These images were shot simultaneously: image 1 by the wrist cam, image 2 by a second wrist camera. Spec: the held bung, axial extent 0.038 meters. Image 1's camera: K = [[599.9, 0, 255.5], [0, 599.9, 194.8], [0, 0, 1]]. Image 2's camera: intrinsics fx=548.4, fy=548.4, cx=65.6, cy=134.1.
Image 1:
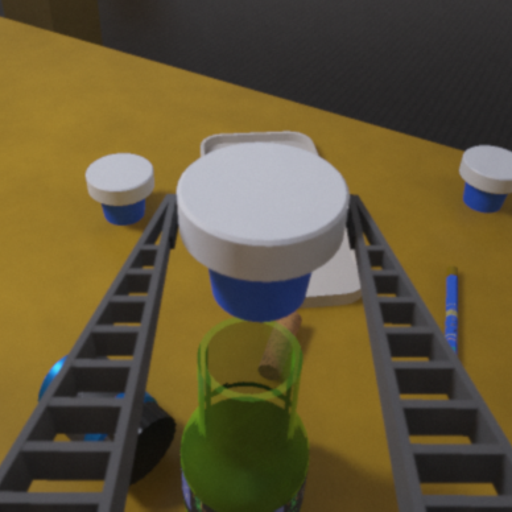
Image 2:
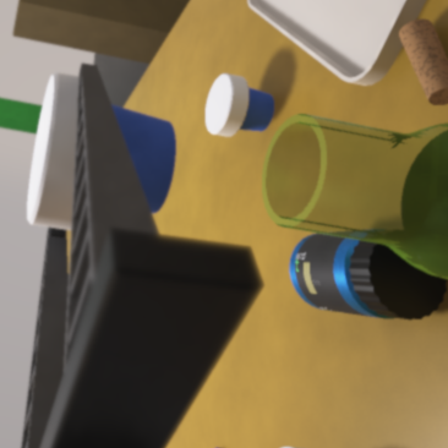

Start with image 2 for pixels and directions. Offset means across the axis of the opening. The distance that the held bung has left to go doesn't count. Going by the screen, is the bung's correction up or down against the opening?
The correction is up on the screen.

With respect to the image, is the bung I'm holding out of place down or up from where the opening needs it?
down

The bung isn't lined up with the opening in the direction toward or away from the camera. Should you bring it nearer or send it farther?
Farther
